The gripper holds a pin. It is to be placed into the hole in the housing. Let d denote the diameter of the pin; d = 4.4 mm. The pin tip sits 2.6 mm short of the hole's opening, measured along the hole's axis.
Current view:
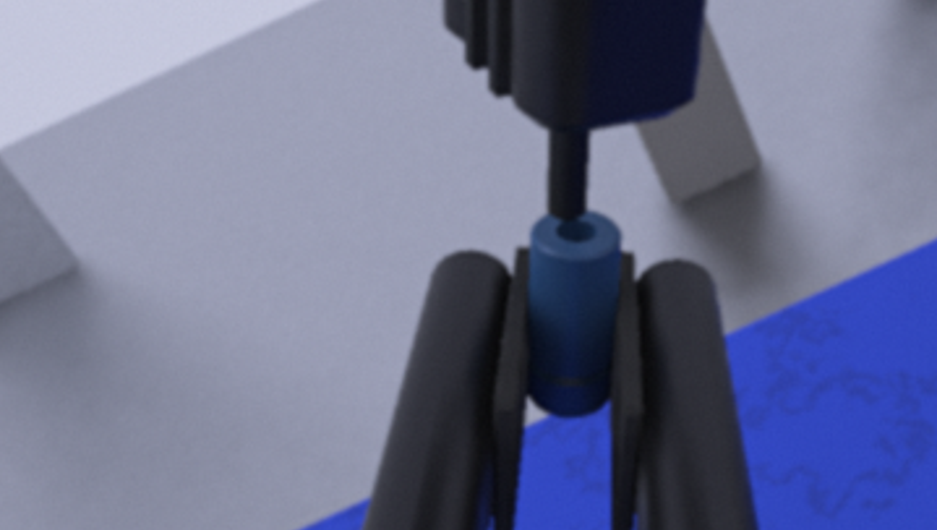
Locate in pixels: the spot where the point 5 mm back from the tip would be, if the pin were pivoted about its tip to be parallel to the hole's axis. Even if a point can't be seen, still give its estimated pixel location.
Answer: (568, 173)
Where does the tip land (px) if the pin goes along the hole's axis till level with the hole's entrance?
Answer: (565, 233)
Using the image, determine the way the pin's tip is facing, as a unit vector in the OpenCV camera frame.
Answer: [-0.05, 0.85, 0.52]
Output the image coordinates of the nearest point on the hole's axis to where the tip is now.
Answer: (577, 211)
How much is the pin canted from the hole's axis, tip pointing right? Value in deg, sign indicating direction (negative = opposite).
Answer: 0
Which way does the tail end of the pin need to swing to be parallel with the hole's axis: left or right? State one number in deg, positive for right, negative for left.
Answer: 0
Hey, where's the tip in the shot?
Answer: (566, 213)
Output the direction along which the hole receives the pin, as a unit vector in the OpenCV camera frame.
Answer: [-0.05, 0.85, 0.52]
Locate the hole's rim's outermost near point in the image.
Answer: (575, 242)
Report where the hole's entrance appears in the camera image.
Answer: (576, 230)
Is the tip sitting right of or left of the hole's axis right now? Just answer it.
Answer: Left
